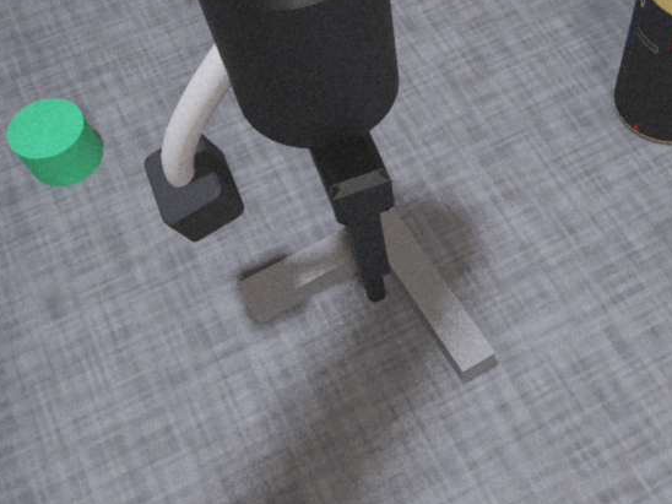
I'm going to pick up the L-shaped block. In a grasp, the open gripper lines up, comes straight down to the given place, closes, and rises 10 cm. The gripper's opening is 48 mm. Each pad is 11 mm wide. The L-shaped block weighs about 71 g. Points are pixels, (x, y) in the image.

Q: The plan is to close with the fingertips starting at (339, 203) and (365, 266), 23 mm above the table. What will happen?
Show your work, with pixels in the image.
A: Way in: clear.
Between the pads: nothing. They close 6 mm short of it.
Answer: The fingers miss it, and close on air.
